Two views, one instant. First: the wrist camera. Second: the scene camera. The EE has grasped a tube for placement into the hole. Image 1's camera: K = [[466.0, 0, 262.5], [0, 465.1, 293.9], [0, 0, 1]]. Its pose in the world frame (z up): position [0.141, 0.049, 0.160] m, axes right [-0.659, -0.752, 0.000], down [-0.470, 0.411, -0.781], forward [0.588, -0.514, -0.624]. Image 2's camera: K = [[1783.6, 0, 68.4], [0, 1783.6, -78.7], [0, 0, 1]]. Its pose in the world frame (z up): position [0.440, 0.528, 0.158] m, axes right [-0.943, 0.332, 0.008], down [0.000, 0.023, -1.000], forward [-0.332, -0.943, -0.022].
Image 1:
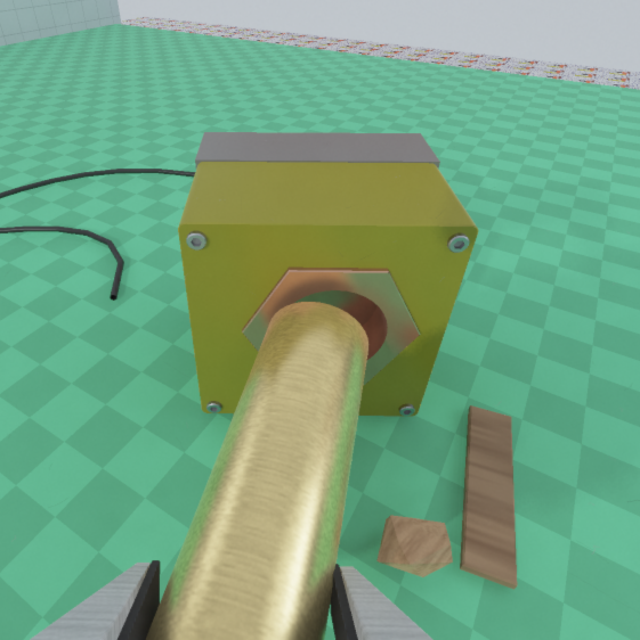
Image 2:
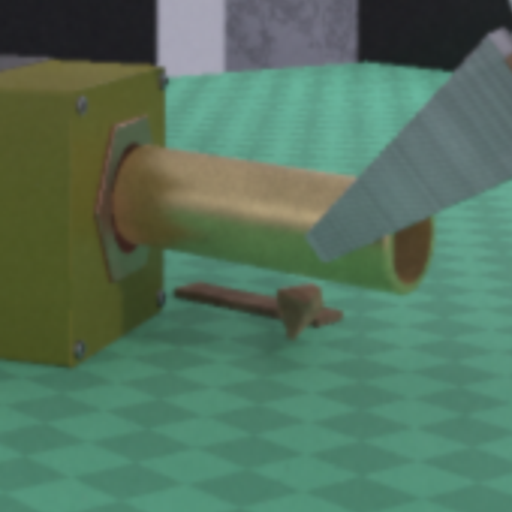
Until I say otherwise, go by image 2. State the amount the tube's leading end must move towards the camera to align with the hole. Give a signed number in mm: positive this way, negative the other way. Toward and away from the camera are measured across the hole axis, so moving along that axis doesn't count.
-6

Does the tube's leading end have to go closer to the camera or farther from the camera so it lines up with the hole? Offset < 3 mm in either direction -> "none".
Farther

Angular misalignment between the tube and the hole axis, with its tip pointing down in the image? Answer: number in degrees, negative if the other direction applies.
-4

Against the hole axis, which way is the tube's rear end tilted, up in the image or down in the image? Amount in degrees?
Down, 4 degrees

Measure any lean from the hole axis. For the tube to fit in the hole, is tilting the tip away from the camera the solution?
No

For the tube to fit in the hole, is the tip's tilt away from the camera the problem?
Yes

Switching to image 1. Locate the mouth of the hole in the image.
[330, 334]

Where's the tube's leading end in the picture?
[317, 340]

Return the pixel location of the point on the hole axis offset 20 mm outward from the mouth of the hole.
[337, 378]

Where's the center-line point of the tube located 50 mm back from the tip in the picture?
[280, 477]

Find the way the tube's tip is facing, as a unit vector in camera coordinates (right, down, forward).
[0.27, -0.62, 0.73]

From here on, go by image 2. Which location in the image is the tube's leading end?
[142, 194]

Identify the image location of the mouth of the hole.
[131, 198]

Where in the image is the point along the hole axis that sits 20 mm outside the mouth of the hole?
[185, 202]

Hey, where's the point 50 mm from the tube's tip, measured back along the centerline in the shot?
[267, 216]

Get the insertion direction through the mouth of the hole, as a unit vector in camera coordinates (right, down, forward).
[-0.92, -0.02, 0.39]

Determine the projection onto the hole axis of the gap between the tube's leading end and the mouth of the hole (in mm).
6 mm

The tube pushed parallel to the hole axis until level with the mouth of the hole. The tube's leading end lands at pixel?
[125, 192]

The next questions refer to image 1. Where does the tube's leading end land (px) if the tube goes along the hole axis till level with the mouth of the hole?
[315, 328]

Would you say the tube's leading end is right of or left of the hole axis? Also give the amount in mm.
Left, 5 mm
